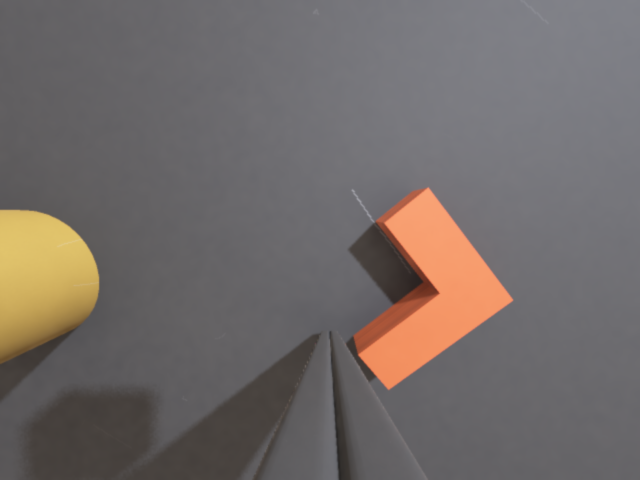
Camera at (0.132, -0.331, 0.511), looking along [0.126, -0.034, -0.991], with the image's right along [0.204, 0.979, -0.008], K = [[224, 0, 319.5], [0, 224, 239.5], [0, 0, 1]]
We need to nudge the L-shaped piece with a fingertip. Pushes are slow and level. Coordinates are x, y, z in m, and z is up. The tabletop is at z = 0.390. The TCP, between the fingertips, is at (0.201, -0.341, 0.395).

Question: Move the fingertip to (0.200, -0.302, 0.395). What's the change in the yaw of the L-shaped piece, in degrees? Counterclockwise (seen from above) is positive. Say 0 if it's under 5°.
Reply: 19
